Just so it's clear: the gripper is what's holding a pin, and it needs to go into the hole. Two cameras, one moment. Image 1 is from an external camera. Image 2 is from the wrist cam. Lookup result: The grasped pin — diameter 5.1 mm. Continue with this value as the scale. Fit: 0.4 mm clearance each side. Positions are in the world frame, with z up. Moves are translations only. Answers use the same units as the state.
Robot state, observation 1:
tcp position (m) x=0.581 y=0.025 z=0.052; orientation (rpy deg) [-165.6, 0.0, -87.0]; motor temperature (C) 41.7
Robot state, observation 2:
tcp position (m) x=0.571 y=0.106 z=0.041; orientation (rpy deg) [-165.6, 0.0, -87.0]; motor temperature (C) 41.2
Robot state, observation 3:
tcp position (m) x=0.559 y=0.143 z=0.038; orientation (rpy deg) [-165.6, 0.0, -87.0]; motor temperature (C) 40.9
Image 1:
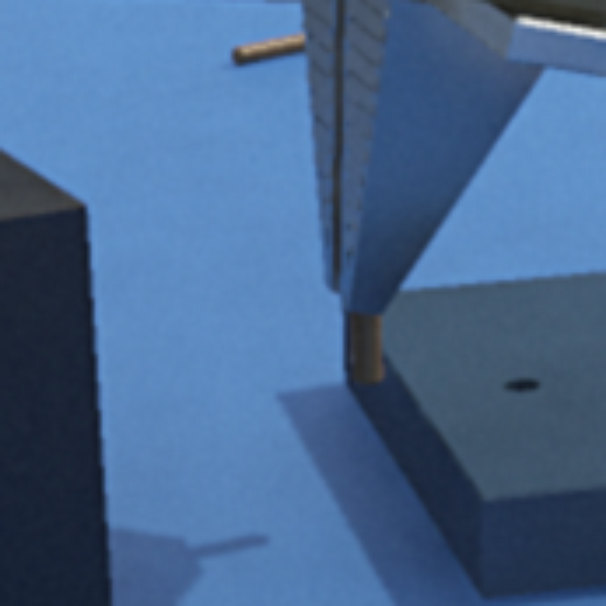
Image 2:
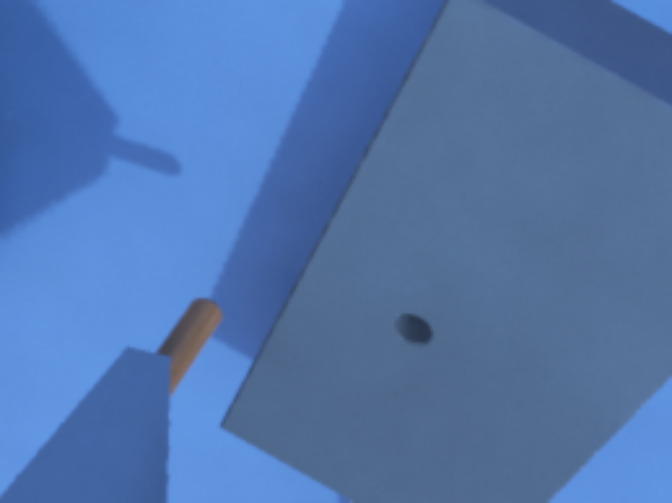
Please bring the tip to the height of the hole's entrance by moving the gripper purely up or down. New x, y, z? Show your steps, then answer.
Now at x=0.559 y=0.143 z=0.038
Move by x=0.000 y=0.000 z=-0.007
x: 0.559 + 0.000 = 0.559
y: 0.143 + 0.000 = 0.143
z: 0.038 - 0.007 = 0.031
So: x=0.559 y=0.143 z=0.031

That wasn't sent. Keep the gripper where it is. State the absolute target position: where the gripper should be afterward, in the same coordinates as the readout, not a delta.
x=0.559 y=0.143 z=0.038

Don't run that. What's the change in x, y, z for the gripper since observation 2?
x=-0.012 y=0.037 z=-0.003
